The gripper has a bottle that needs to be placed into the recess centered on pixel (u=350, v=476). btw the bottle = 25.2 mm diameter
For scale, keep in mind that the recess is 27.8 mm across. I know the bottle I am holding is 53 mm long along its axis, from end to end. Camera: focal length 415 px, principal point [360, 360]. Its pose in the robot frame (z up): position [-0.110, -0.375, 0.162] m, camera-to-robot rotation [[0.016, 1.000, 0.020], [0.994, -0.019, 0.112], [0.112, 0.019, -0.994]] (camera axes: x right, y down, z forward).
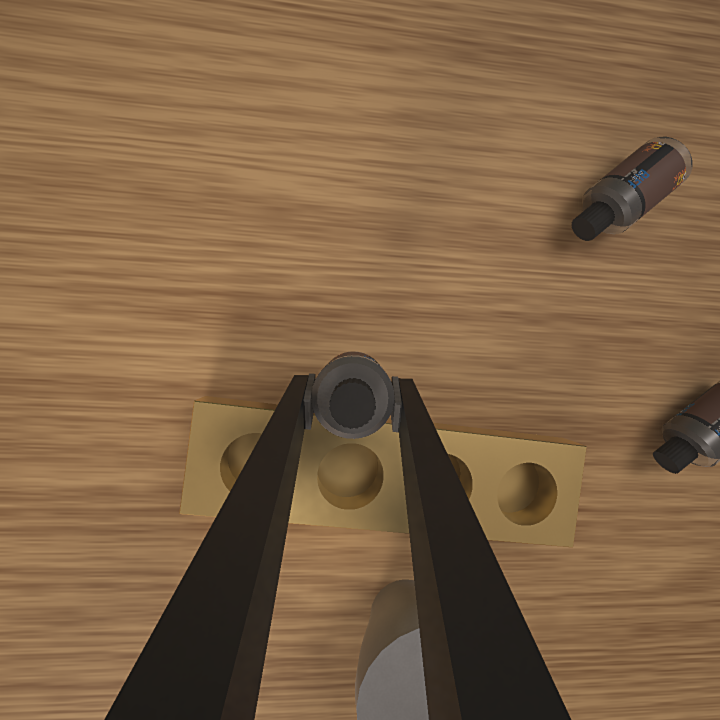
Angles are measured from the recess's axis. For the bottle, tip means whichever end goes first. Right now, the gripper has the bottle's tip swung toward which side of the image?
Right

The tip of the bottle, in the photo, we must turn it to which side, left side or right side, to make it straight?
left
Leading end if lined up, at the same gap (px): [352, 482]
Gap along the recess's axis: 7.9 mm
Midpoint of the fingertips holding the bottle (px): [353, 388]
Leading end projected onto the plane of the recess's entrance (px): [351, 381]

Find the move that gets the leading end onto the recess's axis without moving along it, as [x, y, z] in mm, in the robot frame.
[39.6, -1.0, 0.0]

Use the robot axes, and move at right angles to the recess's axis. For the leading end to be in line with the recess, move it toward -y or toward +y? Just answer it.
-y

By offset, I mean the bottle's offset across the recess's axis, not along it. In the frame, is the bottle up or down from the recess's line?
It's up from the line in the frame.

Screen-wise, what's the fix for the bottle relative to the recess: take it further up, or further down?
Take it further down on the screen.
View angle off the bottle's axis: 7°

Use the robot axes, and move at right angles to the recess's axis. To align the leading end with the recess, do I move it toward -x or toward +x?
+x

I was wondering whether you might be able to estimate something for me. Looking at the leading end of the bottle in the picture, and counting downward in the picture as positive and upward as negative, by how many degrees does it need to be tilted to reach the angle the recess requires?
+2°

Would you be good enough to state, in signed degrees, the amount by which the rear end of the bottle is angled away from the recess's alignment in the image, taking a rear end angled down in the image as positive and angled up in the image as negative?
+2°
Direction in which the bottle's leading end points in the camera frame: [-0.01, -0.06, 1.00]
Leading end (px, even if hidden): [353, 382]
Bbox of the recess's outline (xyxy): [317, 443, 383, 509]

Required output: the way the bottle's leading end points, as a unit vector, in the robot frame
[-0.04, 0.10, -0.99]
